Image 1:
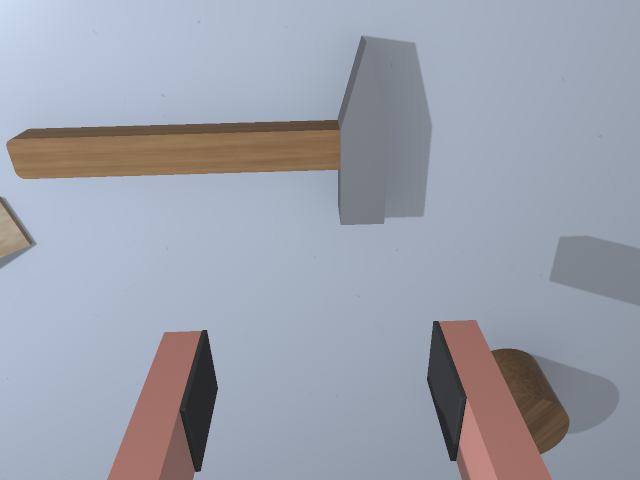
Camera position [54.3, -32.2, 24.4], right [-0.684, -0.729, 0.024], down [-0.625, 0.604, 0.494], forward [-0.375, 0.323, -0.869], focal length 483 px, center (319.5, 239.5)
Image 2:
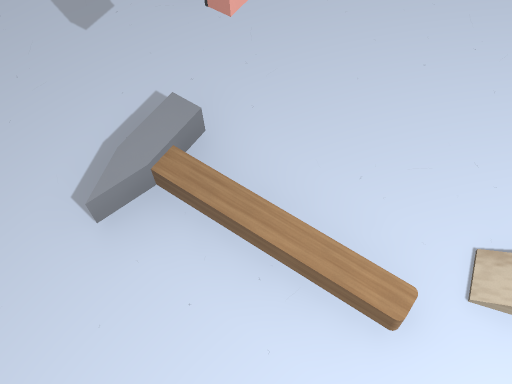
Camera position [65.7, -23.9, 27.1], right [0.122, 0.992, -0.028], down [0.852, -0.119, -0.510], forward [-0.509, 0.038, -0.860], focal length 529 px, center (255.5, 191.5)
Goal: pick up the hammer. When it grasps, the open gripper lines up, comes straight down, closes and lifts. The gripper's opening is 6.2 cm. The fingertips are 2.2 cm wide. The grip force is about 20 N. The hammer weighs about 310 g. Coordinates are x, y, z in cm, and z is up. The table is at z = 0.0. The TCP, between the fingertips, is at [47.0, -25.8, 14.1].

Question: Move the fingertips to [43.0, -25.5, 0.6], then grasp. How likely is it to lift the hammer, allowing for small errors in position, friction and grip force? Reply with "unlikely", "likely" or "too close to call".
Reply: too close to call

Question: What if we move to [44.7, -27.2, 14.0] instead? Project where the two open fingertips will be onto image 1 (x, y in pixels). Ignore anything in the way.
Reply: [305, 374] and [514, 366]

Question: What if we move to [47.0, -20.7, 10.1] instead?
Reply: [144, 356] and [302, 349]
